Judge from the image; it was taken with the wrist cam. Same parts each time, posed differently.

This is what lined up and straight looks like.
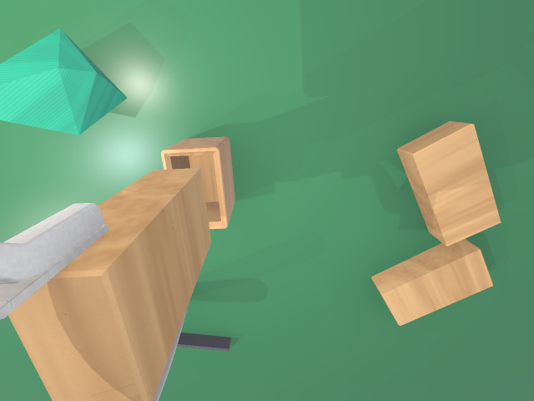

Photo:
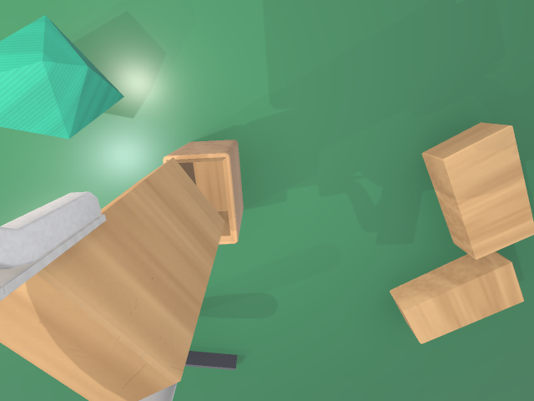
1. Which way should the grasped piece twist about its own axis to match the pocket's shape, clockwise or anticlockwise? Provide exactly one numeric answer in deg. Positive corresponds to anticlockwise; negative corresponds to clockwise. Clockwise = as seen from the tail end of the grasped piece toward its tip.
-30.0
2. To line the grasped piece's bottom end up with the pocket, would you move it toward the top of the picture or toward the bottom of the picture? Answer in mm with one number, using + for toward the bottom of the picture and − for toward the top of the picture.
+2.2
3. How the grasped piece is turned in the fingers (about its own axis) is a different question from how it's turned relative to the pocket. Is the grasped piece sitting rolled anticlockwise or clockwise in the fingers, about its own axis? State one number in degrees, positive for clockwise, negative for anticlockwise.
-30.0
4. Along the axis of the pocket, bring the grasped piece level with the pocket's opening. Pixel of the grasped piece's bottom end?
(185, 198)

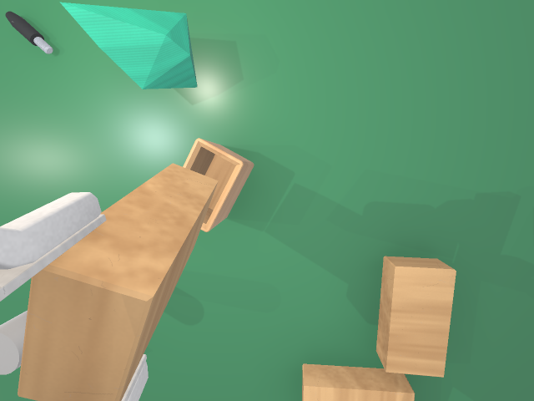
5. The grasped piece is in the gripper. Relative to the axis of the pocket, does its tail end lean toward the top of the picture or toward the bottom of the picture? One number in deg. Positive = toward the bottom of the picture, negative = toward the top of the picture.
+14.9
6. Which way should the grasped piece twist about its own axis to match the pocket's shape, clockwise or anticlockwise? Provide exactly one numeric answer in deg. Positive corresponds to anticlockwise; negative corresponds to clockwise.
-5.0
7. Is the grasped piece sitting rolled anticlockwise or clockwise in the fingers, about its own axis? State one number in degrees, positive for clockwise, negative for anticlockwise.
+25.4
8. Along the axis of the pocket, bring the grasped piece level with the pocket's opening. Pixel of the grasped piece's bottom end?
(204, 199)
